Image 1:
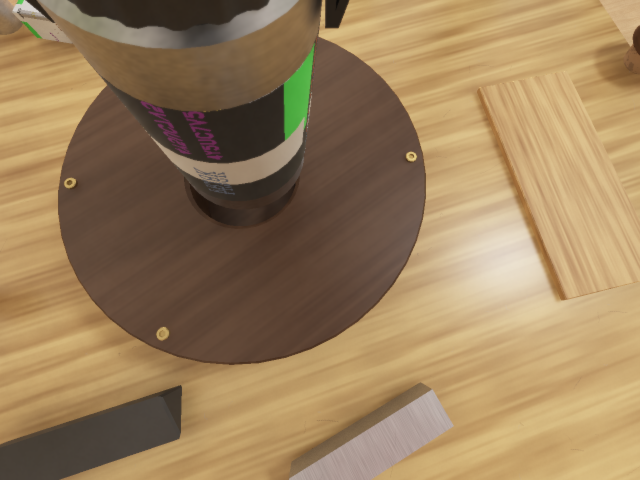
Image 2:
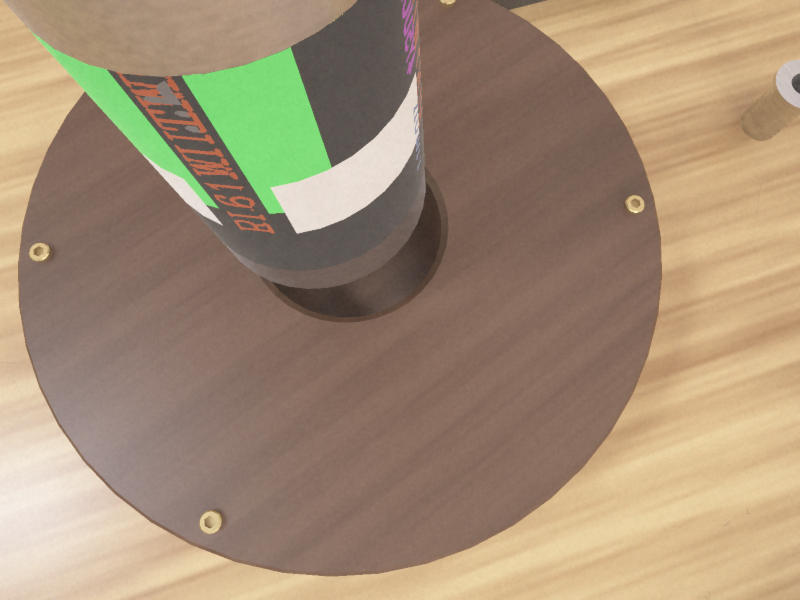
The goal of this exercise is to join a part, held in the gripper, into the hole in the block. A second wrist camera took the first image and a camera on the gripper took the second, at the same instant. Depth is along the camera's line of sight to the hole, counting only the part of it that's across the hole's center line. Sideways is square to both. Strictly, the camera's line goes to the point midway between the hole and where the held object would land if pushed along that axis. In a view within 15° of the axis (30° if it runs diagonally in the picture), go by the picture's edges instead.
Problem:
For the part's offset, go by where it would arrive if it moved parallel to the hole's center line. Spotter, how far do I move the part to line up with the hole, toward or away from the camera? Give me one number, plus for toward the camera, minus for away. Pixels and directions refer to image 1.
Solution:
-2 mm
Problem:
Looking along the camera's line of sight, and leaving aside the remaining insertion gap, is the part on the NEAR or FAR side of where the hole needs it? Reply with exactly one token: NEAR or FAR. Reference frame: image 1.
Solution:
NEAR
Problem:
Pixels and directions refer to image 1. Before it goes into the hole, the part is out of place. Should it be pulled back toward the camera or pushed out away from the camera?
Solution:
Pushed out
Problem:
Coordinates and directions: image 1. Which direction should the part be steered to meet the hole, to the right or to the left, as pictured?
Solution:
It should be steered to the left.
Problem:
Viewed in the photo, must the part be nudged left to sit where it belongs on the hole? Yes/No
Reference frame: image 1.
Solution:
Yes
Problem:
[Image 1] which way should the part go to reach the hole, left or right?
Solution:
left
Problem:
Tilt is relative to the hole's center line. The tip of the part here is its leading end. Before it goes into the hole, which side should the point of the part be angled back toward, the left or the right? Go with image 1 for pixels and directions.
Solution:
It should be angled back toward the right.
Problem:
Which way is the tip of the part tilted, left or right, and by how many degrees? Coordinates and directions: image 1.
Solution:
Left, 3 degrees
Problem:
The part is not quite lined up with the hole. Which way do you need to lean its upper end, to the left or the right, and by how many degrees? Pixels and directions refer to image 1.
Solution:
To the left, 3°
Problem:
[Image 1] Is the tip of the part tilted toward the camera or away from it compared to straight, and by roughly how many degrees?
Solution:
Away from the camera, 5°
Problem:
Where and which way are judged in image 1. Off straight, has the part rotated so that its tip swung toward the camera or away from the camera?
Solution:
Away from the camera
